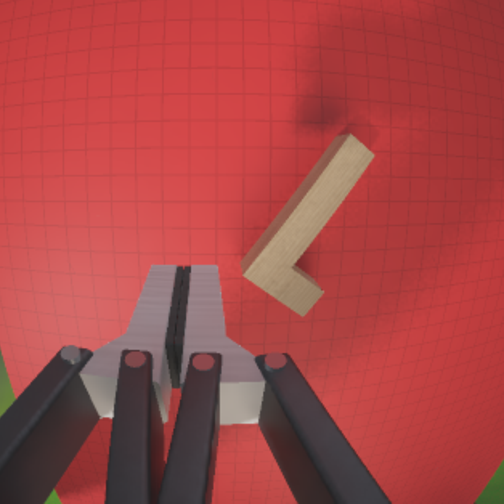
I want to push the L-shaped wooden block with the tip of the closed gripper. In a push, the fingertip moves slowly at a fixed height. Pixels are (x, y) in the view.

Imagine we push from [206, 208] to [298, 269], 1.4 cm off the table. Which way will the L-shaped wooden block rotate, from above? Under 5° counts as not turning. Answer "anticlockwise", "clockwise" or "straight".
anticlockwise
